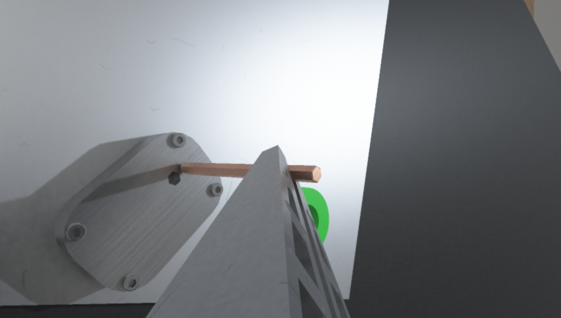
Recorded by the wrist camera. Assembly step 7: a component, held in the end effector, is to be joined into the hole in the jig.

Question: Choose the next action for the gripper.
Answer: Swing the component's rear end 3° toward the camera, pivoting on its tip. Shift the component 3.6 mm down in the image and 3.3 mm toward the camera. Then push it straight in.
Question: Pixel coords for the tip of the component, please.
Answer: (185,168)
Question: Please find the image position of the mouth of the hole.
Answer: (174,178)
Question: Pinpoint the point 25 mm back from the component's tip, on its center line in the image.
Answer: (229,170)
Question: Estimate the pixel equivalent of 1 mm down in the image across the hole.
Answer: 2.9
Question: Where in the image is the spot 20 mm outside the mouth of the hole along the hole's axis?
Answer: (204,180)
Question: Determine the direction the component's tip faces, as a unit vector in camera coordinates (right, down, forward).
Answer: [-0.72, -0.01, 0.70]
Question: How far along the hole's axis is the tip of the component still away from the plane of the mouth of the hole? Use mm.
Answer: 1.1 mm
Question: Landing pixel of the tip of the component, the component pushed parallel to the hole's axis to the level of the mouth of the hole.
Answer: (183,168)
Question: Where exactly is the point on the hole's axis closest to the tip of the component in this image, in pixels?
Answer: (175,178)
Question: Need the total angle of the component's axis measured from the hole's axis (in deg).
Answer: 3°
